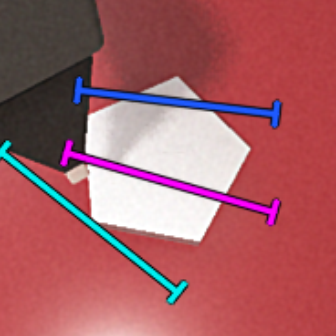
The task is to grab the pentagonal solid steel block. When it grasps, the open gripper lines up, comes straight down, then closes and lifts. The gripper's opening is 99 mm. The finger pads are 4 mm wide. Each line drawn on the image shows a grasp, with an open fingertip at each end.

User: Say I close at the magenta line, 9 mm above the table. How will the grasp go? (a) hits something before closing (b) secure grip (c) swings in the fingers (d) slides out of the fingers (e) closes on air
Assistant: b
